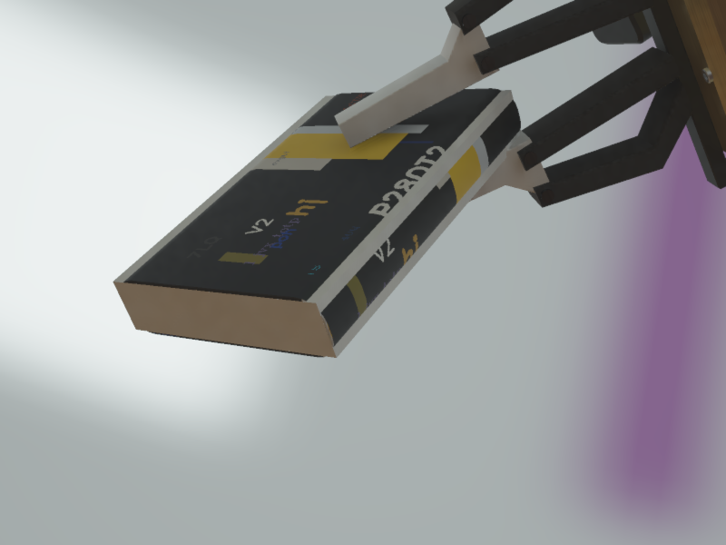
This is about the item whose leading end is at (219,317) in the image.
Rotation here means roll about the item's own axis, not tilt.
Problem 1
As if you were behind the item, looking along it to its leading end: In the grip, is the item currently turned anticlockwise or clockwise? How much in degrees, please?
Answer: Anticlockwise, 12°

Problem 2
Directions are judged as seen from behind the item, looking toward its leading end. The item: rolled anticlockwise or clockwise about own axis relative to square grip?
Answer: Anticlockwise
